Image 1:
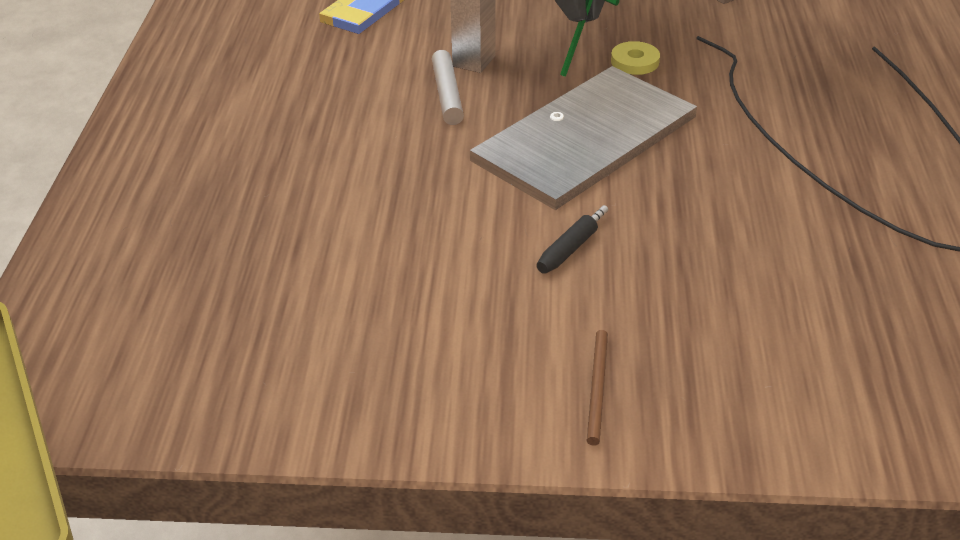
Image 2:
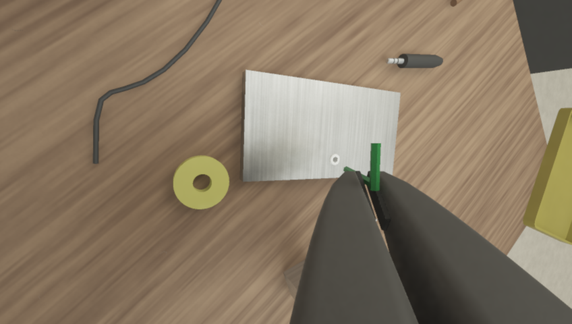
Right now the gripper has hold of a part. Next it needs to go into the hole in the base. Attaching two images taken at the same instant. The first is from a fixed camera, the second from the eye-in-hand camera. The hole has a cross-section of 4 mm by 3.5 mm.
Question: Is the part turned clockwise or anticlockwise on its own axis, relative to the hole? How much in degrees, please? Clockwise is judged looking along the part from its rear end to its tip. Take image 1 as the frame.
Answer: Can't tell exactly from this view: probably between 10° clockwise and 33° anticlockwise. A closer look or another angle would help.
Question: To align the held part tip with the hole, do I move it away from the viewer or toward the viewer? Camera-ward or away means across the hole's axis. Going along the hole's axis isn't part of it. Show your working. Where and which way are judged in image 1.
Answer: Image 1: tip at (563, 75), hole at (557, 115)
Image 2: tip at (346, 169), hole at (335, 159)
Let g be the gap along the axis, d the offset away from image 1's camera, and s the offset to the right in image 1
s ≈ 2.2 mm
In image 1 it looks 19.8 mm out along the axis: 0.83 g + 0.55 d = 19.8
In image 2 it looks 6.7 mm out along the axis: 0.6 g - 0.51 d - 0.62 s = 6.7
Solving: g = 19.3 mm, d = 6.9 mm
So: toward
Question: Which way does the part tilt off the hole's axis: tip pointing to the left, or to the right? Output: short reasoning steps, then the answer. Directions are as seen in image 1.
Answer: Tip at (563, 75)
30 mm back along its center line: (583, 18)
If it were straight, that would be at (565, 21)
The difference has a component of 18.0 px to the right
At about 2.06 px/mm, that's 18.0 / 2.06 = 8.7 mm
Its rear end leans asin(8.7 / 30) = 17° that way, so its tip points to the left
So: left
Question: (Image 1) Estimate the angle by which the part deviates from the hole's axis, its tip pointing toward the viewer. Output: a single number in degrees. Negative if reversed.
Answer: 19
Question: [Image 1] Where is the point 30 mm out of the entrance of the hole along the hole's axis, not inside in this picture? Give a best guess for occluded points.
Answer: (558, 63)
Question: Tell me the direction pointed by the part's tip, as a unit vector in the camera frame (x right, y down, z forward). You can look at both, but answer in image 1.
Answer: [-0.30, 0.87, 0.38]
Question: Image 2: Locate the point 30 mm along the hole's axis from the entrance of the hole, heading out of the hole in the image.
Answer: (370, 166)
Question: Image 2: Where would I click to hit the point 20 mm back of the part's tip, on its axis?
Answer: (356, 175)
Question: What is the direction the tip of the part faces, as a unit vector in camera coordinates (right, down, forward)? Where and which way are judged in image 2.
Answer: [0.00, -0.10, 0.99]
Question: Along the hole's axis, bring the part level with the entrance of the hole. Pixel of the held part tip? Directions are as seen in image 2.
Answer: (325, 164)
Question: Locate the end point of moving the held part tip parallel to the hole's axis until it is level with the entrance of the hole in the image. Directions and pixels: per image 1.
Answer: (561, 107)
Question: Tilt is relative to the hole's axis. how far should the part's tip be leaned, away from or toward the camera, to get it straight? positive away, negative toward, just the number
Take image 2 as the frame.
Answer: -25°
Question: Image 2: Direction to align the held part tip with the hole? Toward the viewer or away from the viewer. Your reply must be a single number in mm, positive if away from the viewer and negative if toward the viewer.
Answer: 6.0
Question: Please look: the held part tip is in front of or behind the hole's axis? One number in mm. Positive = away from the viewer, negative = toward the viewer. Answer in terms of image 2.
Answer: -6.0
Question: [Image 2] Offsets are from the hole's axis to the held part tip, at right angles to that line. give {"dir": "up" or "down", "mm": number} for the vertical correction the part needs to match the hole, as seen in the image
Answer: {"dir": "up", "mm": 4.0}
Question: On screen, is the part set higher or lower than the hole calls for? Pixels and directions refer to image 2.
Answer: lower
